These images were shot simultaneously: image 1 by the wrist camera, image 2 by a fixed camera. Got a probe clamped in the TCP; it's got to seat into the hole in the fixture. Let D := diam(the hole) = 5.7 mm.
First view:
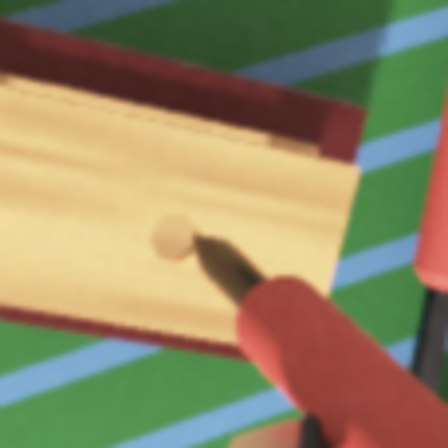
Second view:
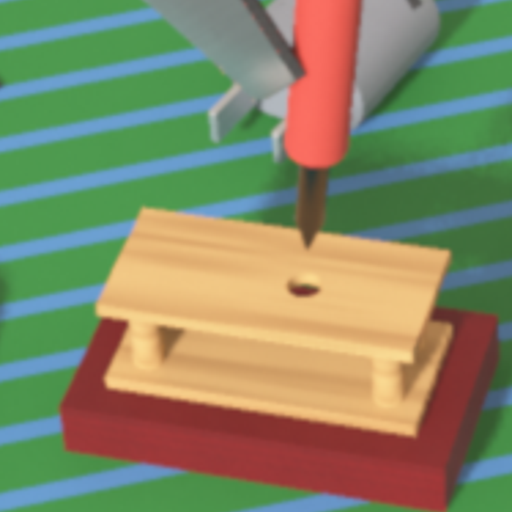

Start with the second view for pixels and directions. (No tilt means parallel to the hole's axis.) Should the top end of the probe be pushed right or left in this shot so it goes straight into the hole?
Left.
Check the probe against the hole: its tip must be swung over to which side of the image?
Right
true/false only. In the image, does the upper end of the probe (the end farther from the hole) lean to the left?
false
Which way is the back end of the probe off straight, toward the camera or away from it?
Toward the camera, by 9.0°.
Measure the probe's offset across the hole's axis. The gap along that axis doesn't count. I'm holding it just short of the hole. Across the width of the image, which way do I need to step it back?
To the left.
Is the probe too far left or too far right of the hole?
right
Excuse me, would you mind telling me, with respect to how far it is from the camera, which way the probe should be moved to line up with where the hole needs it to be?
Nearer the camera
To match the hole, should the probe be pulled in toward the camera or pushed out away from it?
Pulled in
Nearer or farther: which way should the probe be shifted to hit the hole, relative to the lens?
Nearer
